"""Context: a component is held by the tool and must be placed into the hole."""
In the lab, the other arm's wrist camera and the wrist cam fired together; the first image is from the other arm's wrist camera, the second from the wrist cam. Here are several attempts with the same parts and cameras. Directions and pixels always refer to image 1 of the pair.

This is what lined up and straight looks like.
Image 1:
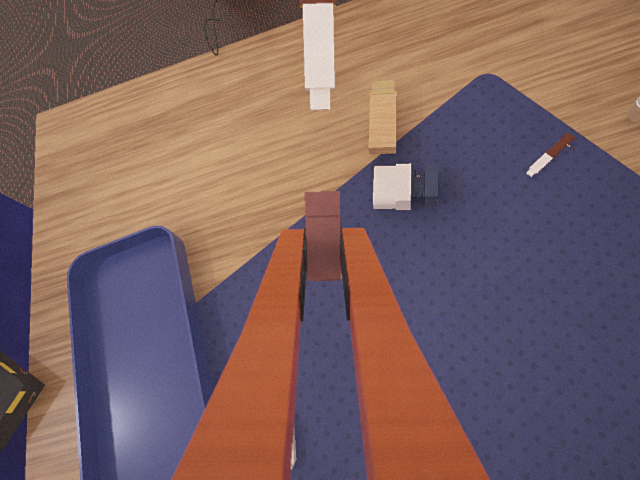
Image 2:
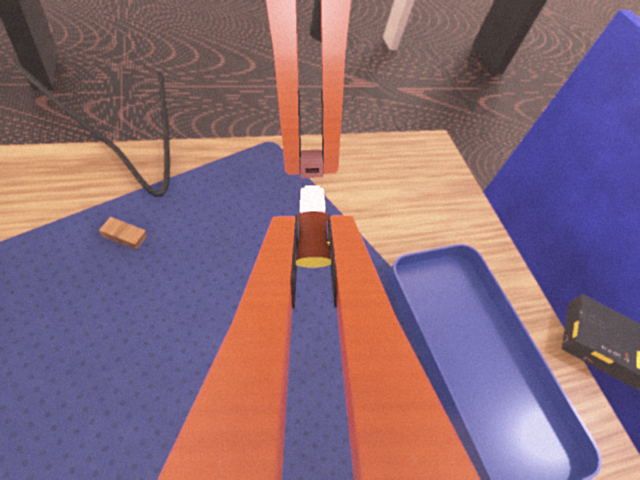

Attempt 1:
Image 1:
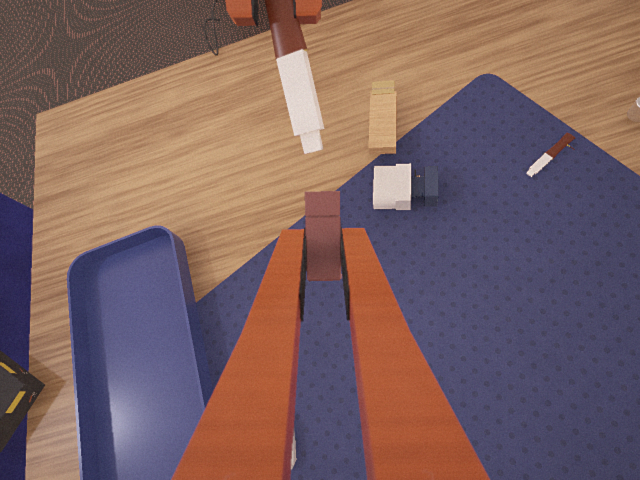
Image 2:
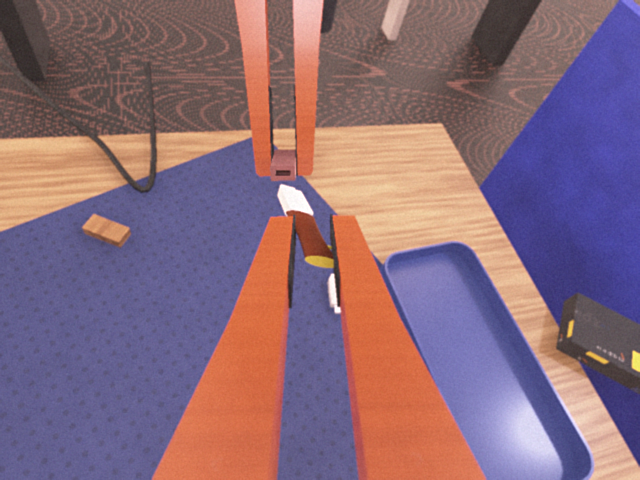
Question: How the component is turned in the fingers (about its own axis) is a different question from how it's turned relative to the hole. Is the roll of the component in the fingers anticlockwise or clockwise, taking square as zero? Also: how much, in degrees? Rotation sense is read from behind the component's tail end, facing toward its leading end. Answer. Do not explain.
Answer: Clockwise, 20 degrees
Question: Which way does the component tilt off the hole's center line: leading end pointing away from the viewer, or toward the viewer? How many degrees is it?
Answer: 0 degrees
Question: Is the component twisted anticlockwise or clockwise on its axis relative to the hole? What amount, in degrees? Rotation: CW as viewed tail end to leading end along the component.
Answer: Clockwise, 20 degrees
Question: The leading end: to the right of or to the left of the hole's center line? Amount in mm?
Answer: Left, 2.0 mm
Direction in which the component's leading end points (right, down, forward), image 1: [0.23, 0.96, 0.14]

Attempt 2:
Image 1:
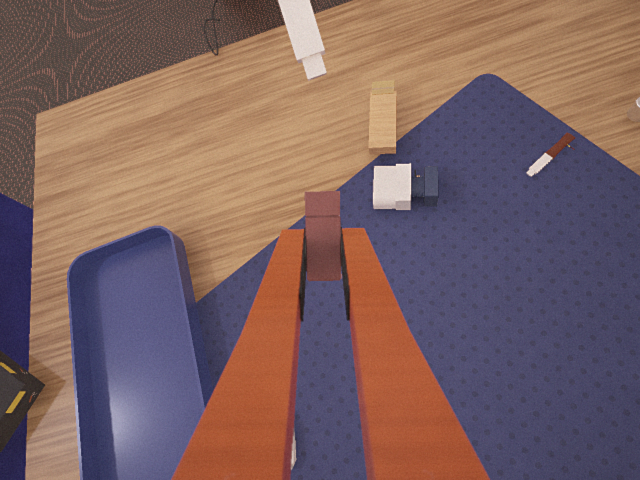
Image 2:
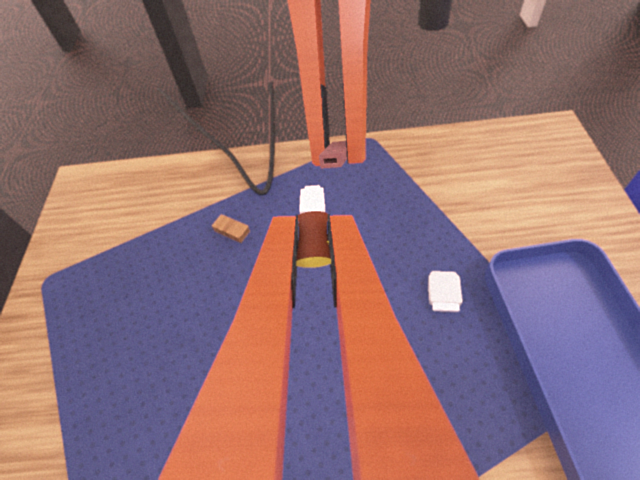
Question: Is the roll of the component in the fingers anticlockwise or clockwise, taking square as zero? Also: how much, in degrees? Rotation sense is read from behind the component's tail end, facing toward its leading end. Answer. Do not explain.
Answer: Anticlockwise, 4 degrees
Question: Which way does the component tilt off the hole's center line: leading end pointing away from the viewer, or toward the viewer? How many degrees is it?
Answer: Toward, 1 degree
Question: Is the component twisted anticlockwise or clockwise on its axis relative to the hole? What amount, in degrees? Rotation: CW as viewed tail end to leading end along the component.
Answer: Clockwise, 4 degrees
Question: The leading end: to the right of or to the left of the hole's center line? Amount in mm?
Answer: Left, 0.5 mm
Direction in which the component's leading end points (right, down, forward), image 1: [0.30, 0.95, 0.11]

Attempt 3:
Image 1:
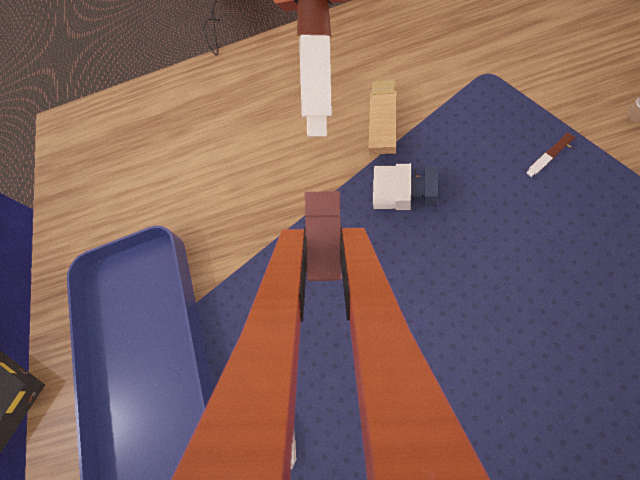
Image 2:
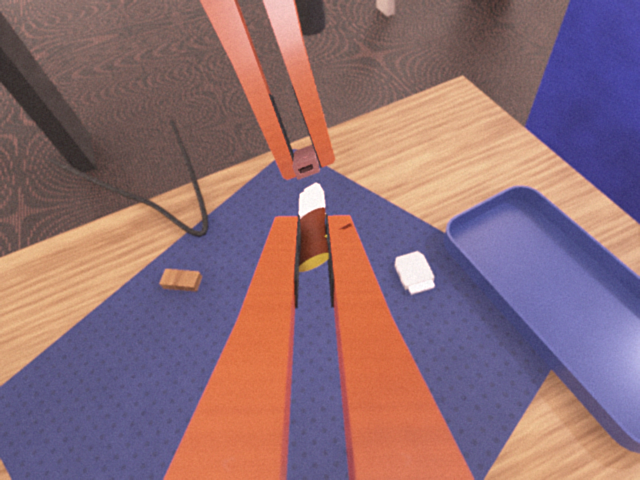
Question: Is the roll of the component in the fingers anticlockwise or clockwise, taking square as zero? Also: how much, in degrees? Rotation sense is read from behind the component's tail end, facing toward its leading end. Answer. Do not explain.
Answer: Anticlockwise, 30 degrees
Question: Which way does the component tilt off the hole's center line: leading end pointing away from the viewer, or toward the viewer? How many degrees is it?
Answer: 0 degrees
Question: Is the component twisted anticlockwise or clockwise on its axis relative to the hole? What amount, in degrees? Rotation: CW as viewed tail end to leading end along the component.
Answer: Anticlockwise, 10 degrees
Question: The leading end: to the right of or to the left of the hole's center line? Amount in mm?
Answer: Left, 1.0 mm
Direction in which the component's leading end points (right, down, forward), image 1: [0.03, 0.99, 0.14]

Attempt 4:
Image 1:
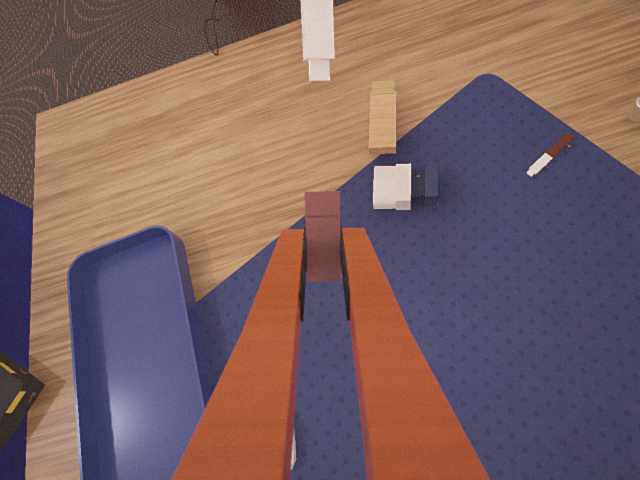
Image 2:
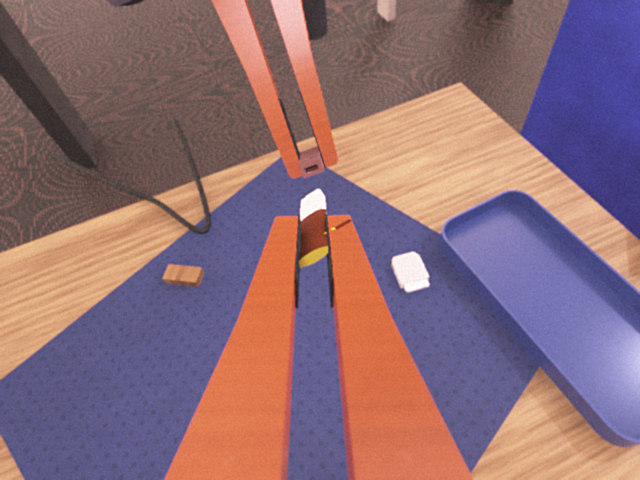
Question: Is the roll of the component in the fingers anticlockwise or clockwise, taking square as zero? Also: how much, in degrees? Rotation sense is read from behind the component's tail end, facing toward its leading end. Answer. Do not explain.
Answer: Anticlockwise, 31 degrees
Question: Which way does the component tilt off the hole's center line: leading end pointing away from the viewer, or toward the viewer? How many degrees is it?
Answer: Away, 4 degrees
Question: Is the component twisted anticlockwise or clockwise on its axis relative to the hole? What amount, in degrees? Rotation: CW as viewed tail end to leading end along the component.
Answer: Anticlockwise, 13 degrees
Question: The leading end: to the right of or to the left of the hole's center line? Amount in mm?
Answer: 0.0 mm
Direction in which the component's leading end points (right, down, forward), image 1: [0.04, 0.98, 0.20]
